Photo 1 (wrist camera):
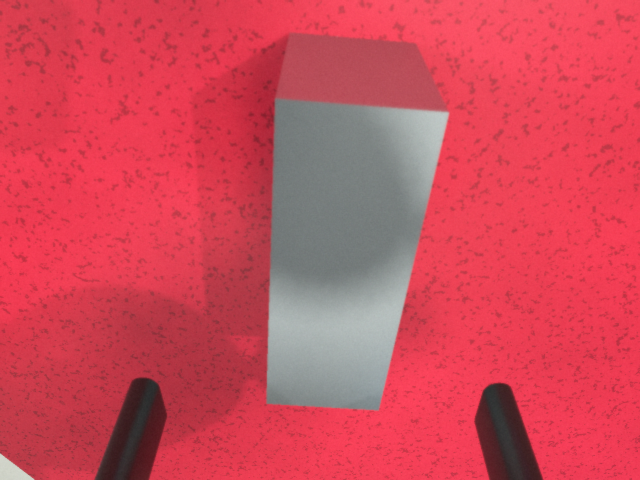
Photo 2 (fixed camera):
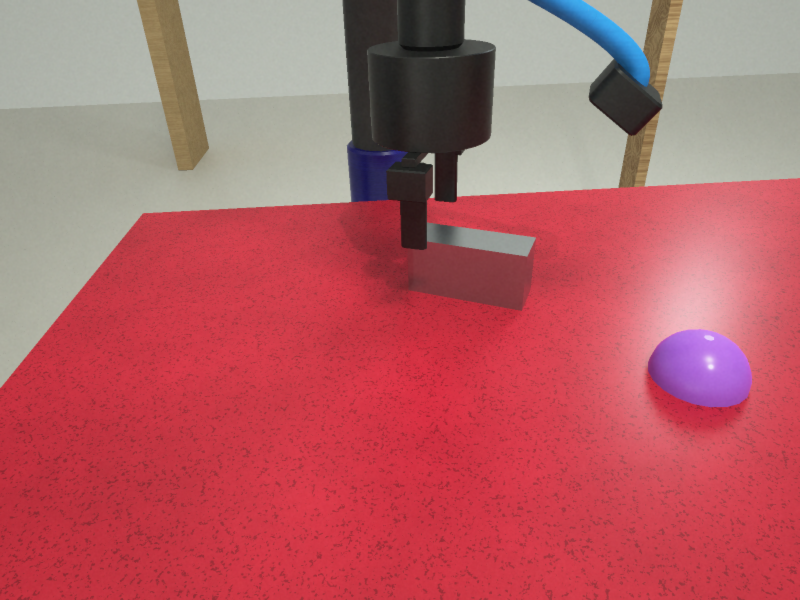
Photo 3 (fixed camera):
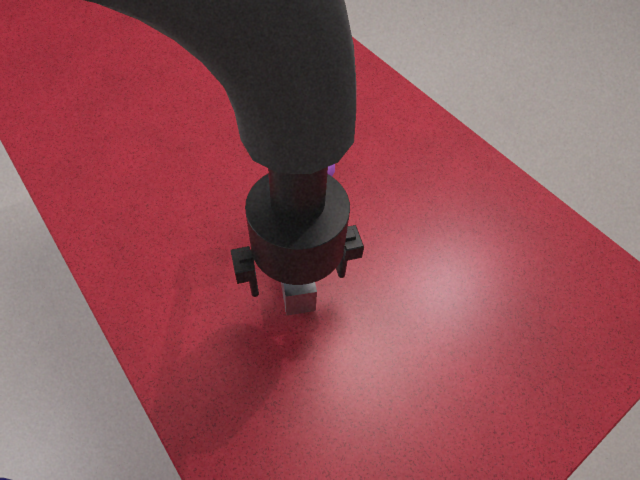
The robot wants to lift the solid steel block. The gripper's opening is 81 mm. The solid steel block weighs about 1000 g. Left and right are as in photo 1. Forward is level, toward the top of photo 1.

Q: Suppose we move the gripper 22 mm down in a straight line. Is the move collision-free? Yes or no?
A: Yes
